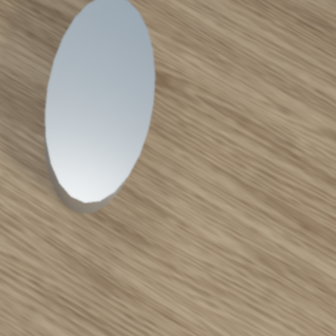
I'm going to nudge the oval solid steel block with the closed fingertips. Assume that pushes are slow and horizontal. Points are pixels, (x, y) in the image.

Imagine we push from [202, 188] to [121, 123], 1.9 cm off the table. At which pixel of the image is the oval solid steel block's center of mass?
[97, 104]

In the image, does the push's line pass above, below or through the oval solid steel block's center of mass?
Through it

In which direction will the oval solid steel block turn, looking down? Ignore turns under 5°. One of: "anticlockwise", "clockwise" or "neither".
neither
